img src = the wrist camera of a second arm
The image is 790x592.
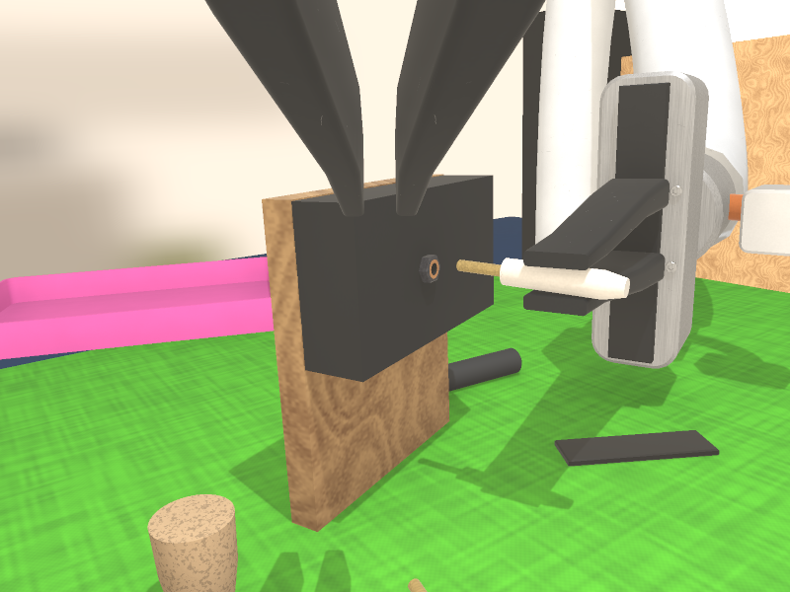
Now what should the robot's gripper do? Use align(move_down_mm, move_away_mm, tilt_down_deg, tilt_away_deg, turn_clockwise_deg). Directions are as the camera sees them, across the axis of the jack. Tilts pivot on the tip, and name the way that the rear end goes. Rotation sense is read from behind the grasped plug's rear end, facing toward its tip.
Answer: align(2.1, -1.0, -3, 1, 0)
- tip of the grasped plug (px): [458, 265]
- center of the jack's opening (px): [434, 269]
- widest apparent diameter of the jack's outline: 12 px
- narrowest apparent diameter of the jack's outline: 6 px
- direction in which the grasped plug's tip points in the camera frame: [-0.83, -0.15, 0.54]
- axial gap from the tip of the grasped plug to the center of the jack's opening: 8.8 mm
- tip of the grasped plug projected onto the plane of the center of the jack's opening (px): [436, 263]
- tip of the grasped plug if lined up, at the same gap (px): [456, 270]
